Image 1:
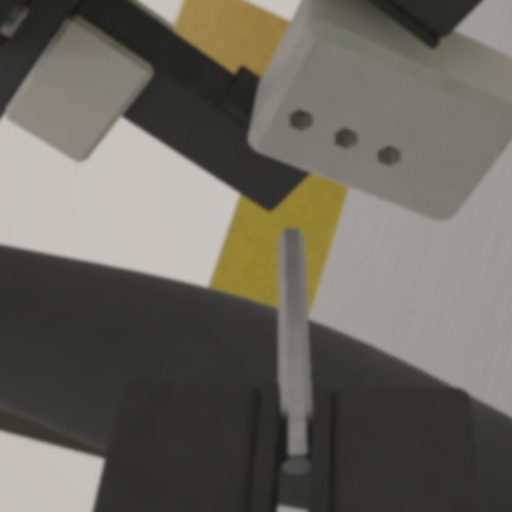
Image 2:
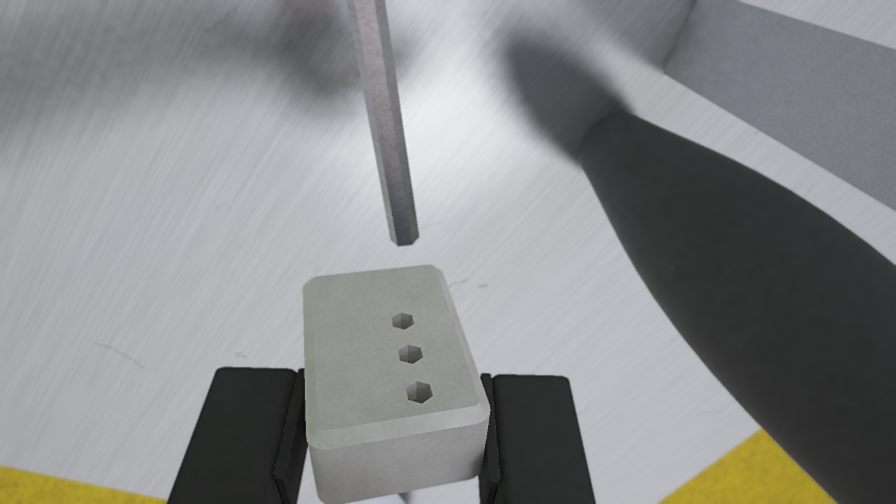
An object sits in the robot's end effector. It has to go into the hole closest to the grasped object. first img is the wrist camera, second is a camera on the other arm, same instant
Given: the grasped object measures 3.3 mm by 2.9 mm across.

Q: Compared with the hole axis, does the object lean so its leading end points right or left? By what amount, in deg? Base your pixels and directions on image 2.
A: right, 8°
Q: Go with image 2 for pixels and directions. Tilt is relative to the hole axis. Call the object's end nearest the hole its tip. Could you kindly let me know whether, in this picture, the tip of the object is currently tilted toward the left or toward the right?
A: The tip is tilted toward the right.
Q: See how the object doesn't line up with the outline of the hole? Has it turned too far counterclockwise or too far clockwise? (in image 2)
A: counterclockwise
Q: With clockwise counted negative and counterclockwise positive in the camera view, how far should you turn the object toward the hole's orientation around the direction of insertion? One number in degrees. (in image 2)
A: -21°
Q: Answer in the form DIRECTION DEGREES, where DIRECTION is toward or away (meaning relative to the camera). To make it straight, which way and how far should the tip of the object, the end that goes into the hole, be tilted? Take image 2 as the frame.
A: away 2
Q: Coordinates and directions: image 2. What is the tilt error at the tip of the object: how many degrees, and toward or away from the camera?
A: 2° toward the camera
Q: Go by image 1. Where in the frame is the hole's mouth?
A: (300, 120)
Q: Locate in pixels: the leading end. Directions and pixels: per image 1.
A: (290, 236)
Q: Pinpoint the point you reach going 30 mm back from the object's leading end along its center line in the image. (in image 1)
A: (295, 421)
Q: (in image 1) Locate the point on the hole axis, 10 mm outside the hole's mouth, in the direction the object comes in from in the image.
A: (295, 162)
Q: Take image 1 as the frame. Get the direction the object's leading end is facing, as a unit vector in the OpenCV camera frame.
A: [-0.10, -0.57, 0.82]
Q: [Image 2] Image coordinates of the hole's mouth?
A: (419, 392)
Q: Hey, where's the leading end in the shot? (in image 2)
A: (405, 239)
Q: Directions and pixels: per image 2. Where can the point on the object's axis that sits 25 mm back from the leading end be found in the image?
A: (366, 2)
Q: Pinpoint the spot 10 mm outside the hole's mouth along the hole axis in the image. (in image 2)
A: (420, 343)
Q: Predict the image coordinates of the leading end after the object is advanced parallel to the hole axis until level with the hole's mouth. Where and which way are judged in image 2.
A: (405, 394)
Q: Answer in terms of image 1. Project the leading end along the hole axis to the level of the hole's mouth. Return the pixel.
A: (306, 110)
